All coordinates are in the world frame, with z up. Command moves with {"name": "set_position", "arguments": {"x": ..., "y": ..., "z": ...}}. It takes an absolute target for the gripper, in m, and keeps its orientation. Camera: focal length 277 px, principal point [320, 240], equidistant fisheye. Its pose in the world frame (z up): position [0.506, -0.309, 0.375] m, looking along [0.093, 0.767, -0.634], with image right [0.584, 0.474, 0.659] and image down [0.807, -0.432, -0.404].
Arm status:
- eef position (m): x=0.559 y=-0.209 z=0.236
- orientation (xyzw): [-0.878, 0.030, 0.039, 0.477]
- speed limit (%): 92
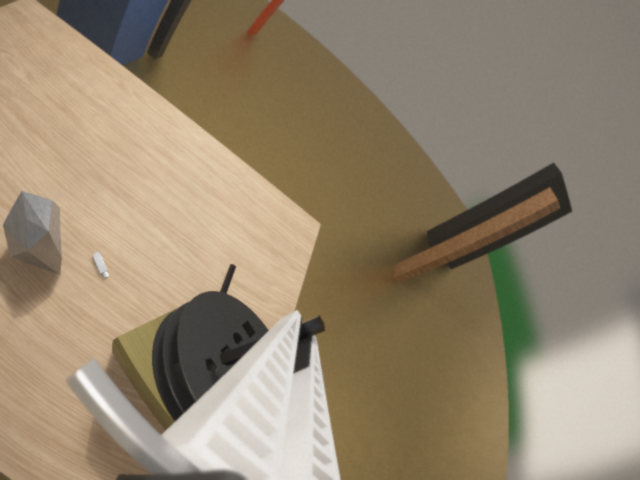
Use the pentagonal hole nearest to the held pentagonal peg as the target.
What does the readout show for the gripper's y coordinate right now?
-0.209
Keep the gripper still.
{"name": "set_position", "arguments": {"x": 0.559, "y": -0.209, "z": 0.236}}
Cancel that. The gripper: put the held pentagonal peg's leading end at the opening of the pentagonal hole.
{"name": "set_position", "arguments": {"x": 0.559, "y": -0.214, "z": 0.219}}
